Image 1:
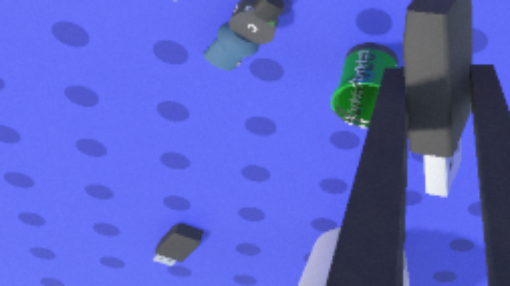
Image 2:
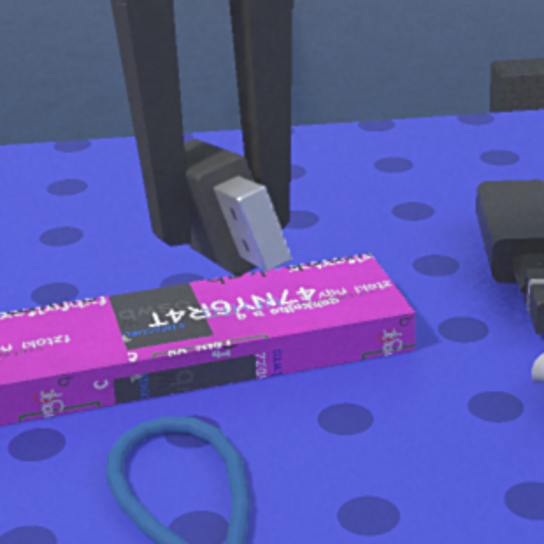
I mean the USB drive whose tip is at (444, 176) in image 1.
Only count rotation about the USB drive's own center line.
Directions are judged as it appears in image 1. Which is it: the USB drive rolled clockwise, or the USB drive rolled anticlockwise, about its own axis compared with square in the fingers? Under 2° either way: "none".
clockwise

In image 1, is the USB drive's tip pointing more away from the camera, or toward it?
away

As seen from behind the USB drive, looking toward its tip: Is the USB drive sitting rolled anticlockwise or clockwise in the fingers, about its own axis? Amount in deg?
16.8° clockwise

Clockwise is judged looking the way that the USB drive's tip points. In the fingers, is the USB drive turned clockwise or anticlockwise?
clockwise

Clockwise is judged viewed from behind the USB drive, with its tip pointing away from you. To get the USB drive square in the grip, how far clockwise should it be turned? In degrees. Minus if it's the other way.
-16.8
